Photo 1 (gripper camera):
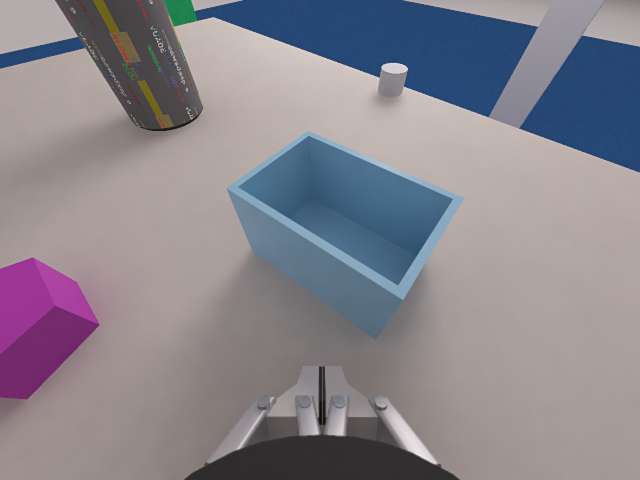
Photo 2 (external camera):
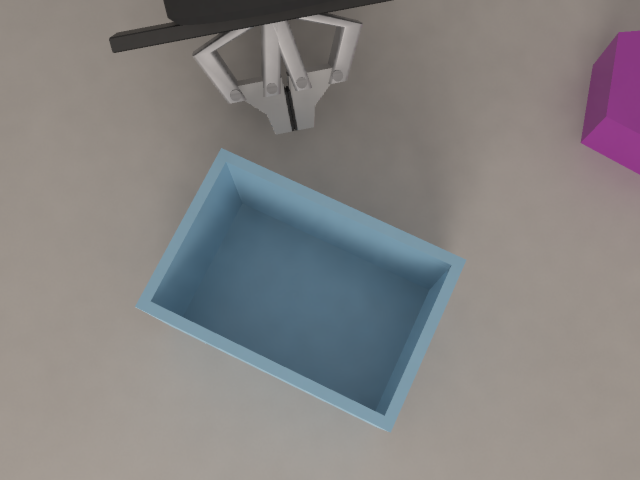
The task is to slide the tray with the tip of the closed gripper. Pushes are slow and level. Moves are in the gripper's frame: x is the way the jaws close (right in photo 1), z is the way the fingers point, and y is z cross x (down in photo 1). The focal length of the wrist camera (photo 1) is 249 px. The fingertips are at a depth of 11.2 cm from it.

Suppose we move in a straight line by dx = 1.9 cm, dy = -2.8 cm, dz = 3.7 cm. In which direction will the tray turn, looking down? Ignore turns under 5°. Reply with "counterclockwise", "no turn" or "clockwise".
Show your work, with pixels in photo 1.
The push goes from (322, 377) to (356, 282).
In photo 1, it goes mostly up.
The center of mass is at (339, 233). Projected to the push's height, it's at (338, 241).
The push's line passes right of the center of mass.
Pushing up, right of the center of mass, turns it counterclockwise.
Answer: counterclockwise

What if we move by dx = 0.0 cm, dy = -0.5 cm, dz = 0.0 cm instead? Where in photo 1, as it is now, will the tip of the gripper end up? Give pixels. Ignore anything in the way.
(322, 368)
